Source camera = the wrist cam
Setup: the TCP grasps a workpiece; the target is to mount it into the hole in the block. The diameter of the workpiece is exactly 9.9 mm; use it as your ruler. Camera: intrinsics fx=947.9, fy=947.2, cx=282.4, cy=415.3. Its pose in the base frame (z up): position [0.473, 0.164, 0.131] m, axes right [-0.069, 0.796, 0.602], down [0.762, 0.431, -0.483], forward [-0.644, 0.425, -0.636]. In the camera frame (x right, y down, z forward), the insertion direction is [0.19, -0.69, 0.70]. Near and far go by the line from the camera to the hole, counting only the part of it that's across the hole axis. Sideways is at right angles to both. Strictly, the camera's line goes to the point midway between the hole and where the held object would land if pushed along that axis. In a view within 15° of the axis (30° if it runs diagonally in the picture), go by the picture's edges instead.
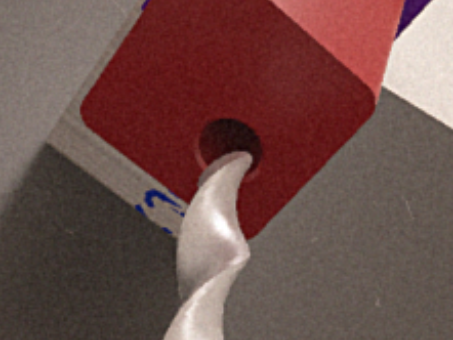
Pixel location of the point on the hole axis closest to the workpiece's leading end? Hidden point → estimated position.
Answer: (213, 184)

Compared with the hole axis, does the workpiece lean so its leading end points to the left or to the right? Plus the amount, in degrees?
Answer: Left, 9.7°

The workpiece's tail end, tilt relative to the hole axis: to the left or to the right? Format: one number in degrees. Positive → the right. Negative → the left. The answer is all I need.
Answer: 9.7

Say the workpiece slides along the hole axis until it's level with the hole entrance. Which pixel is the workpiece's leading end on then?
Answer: (240, 138)

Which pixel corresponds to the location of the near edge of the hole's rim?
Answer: (241, 124)

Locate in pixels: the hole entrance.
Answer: (229, 151)

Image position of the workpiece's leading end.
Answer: (224, 171)

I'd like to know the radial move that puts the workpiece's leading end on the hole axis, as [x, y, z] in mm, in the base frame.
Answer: [0.0, 0.0, -3.0]

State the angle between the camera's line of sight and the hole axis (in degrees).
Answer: 31.9°

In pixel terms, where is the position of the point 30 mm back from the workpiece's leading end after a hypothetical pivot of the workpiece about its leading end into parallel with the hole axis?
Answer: (167, 293)

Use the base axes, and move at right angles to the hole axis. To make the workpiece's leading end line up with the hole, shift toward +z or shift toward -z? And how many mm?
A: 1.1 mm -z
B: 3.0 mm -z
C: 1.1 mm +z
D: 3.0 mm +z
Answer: B

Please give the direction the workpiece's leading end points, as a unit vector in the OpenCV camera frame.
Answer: [0.04, -0.74, 0.67]

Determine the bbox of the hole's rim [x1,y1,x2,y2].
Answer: [197, 120, 261, 180]

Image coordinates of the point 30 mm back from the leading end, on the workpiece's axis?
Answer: (205, 307)

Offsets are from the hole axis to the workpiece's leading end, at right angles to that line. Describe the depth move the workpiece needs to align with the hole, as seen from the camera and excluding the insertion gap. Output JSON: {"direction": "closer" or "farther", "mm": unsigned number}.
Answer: {"direction": "farther", "mm": 2.9}

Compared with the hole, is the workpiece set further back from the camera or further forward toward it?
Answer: Further forward

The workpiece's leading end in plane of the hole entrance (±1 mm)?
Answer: No

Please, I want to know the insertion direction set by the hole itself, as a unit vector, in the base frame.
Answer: [-0.99, 0.16, 0.00]
